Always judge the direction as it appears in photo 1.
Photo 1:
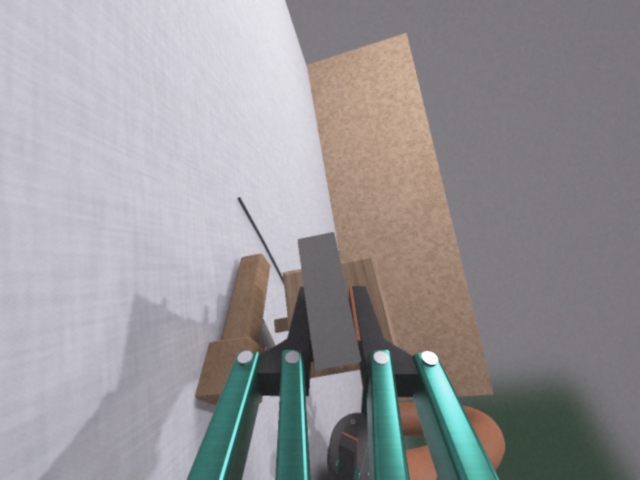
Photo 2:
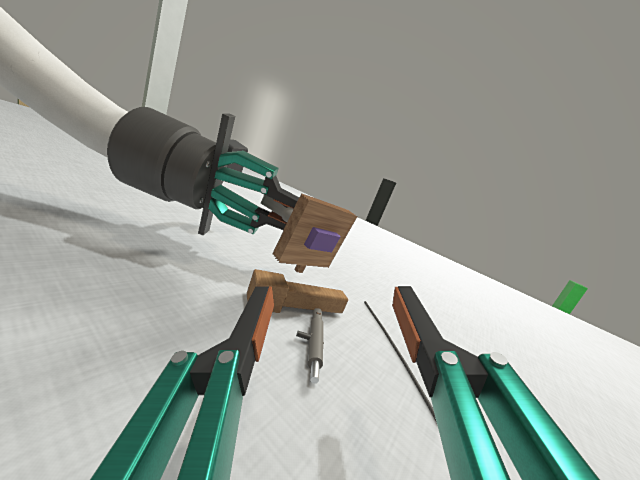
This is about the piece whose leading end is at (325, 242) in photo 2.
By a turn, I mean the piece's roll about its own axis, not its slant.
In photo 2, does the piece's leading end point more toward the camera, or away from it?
Toward

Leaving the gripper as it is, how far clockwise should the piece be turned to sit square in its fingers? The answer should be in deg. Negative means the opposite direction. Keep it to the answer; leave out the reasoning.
10
